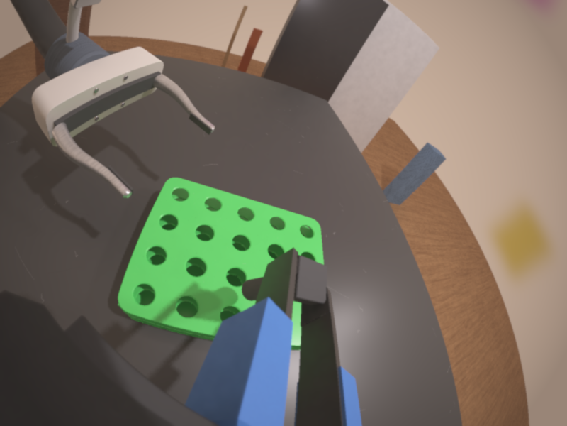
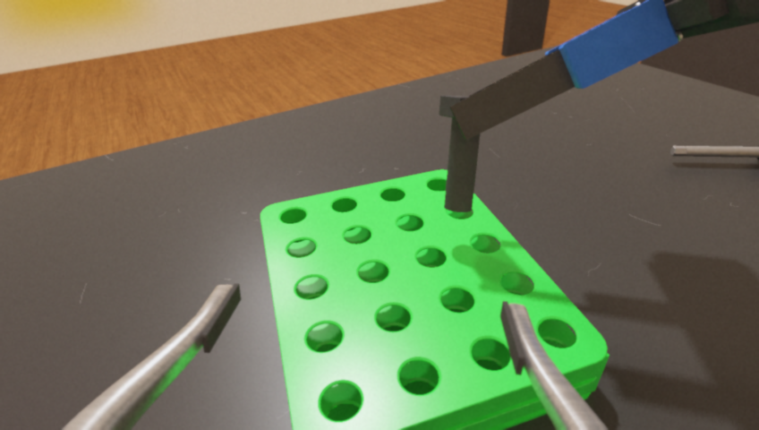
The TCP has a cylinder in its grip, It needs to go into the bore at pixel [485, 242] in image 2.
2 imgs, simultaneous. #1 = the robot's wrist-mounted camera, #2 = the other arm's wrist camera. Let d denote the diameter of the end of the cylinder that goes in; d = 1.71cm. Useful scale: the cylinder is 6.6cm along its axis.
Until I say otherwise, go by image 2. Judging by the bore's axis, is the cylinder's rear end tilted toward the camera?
no
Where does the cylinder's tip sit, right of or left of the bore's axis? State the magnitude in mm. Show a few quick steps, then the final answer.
Leading end at x=457, y=208, bore at x=485, y=242
Gap along the axis ≈ 25.9 mm
Pushed straight in, it lands at x=455, y=241
Its miss has a component of 30.2 px left
Scale that way ≈ 1.58 px/mm
Offset = 30.2 / 1.58 = 19.1 mm
Answer: left, 19.1 mm
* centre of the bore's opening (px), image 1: x=231, y=316
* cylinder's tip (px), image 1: x=250, y=290
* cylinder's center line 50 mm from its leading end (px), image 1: x=294, y=283
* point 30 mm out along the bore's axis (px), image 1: x=239, y=307
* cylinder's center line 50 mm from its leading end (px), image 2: x=466, y=125
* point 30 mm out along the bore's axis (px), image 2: x=490, y=204
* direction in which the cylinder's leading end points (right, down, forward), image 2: [-0.05, 0.96, 0.28]
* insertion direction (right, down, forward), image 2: [0.04, 0.81, 0.58]
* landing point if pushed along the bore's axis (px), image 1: x=242, y=299
